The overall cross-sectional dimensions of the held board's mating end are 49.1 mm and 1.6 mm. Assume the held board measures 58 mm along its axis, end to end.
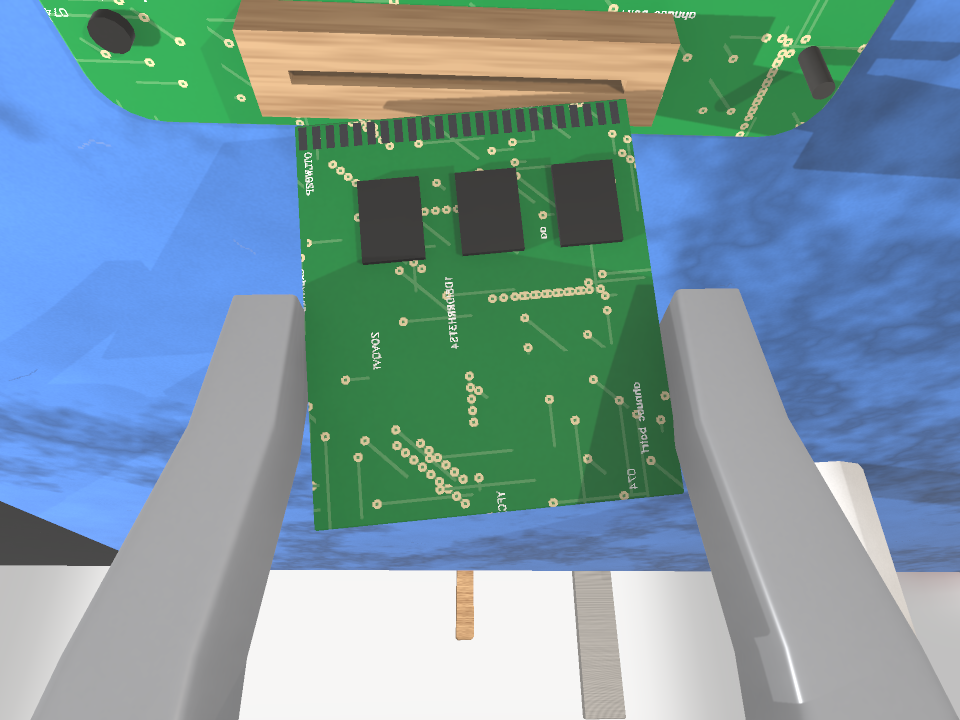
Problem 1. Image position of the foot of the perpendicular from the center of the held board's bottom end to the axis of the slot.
(459, 100)
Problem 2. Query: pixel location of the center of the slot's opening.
(459, 82)
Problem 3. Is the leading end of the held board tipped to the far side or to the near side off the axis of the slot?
near side
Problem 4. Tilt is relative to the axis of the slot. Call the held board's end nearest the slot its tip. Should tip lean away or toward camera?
away
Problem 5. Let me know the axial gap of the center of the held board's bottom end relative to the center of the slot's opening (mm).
4 mm
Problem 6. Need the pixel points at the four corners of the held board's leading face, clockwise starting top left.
(298, 125), (622, 98), (619, 104), (301, 131)
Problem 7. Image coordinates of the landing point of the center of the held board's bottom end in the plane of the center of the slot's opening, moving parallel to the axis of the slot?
(461, 96)
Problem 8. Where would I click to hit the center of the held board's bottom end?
(461, 114)
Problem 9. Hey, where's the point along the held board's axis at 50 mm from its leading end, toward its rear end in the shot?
(495, 453)
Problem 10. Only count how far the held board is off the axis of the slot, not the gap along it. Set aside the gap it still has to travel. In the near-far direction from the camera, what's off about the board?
It's too far from the camera.
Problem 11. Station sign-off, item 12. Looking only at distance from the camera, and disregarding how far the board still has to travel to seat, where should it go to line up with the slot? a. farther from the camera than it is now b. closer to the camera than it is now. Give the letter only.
b
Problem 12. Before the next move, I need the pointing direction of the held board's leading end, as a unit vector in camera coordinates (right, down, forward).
[-0.10, -0.98, 0.16]
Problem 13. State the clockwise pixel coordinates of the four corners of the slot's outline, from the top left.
(287, 70), (627, 80), (623, 93), (291, 84)
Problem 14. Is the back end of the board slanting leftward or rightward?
It slants rightward.
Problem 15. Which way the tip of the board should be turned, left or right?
It should be turned to the right.
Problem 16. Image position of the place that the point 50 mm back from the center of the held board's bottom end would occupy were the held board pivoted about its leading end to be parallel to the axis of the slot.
(457, 430)
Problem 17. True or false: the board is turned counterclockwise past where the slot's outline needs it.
True
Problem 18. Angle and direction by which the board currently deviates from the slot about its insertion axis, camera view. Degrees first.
3° counterclockwise
